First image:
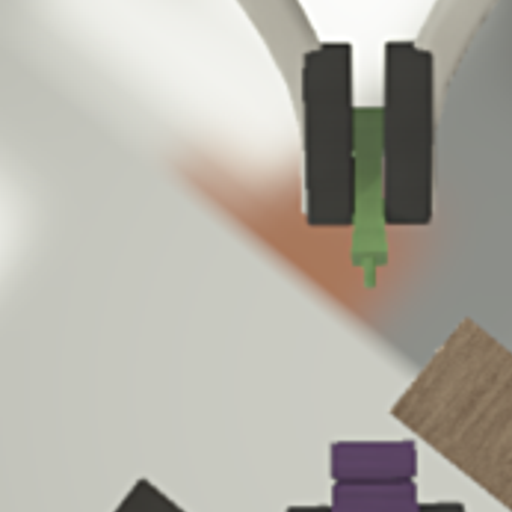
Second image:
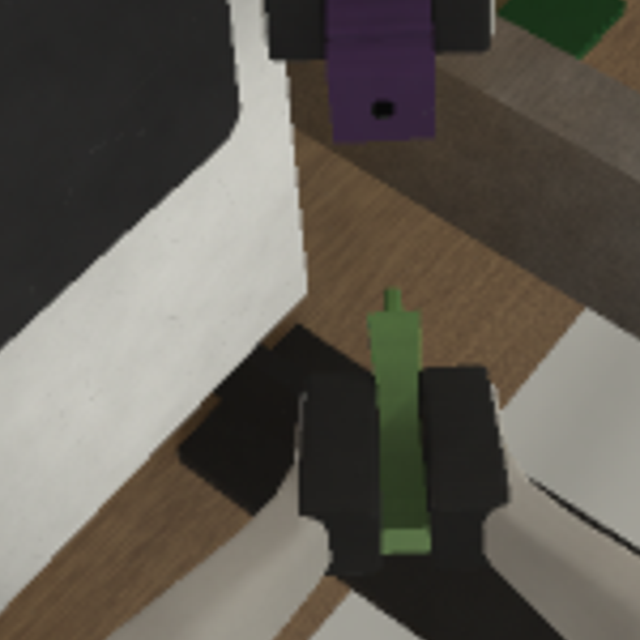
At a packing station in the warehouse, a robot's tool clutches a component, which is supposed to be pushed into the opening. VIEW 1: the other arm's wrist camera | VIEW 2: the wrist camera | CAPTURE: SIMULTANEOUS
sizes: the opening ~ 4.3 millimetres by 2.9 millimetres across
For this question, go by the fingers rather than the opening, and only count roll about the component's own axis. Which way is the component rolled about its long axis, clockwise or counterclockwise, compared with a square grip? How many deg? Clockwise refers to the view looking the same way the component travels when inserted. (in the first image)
Unclear from this view: probably between 43° clockwise and 23° counterclockwise. A closer look or another angle would help.
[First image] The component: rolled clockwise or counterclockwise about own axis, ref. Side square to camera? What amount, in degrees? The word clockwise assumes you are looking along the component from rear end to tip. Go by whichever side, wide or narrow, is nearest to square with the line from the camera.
Hard to tell from this view: probably between 53° clockwise and 14° counterclockwise. A closer look or another angle would help.
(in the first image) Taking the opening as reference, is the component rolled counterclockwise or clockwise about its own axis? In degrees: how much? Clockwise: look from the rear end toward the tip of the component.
Can't tell exactly from this view: somewhere between 18° clockwise and 49° counterclockwise. I'd look again from closer, or from another side.
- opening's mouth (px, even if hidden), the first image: (373, 443)
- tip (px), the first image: (370, 287)
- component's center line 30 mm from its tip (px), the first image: (368, 136)
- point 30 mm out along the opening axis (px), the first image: (369, 281)
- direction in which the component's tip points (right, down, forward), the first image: [0.03, 0.99, -0.11]
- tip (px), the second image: (392, 292)
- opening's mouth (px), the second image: (382, 109)
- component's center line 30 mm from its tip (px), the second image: (404, 509)
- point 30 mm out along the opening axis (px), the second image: (392, 298)
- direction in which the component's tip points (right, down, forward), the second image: [-0.07, -0.85, 0.52]
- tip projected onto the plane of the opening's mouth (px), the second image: (382, 109)
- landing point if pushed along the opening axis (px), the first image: (373, 443)
